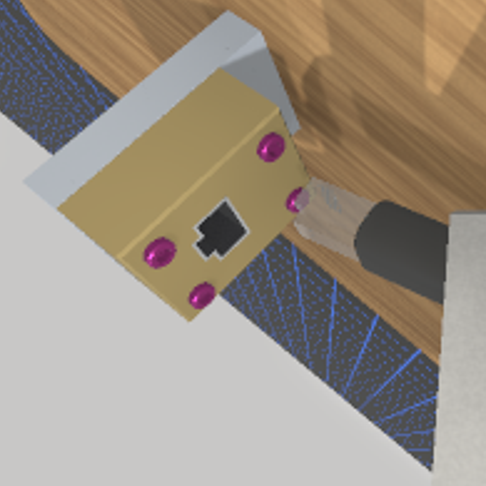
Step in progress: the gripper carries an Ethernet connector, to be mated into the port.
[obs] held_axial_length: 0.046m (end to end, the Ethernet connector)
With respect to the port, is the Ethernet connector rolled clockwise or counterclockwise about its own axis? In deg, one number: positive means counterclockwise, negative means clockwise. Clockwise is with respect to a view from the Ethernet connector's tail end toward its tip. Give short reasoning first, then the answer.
Across its tip, its midline runs from (299, 223) to (324, 191)
Matched to the port, that would run from (299, 224) to (324, 190)
So it's rolled about 2° clockwise
Final answer: -2
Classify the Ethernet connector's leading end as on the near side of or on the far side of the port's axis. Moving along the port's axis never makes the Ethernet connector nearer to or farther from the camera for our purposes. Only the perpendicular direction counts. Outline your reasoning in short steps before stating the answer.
Tip at (312, 207), port at (223, 229)
Gap along the axis ≈ 10.1 mm
Pushed straight in, it lands at (275, 181)
Its miss has a component of 11.5 px to the far side
Scale that way ≈ 3.05 px/mm
Offset = 11.5 / 3.05 = 3.8 mm
Final answer: far side
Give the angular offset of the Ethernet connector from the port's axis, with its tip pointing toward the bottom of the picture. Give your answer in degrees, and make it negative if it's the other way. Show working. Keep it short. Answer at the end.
Tip at (312, 207)
30 mm back along its center line: (441, 263)
If it were straight, that would be at (429, 290)
The difference has a component of 27.9 px toward the top of the picture
At about 5.4 px/mm, that's 27.9 / 5.4 = 5.2 mm
Its tail end leans asin(5.2 / 30) = 10° that way, so its tip points toward the bottom of the picture
Final answer: 10
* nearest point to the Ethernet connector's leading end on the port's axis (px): (260, 257)
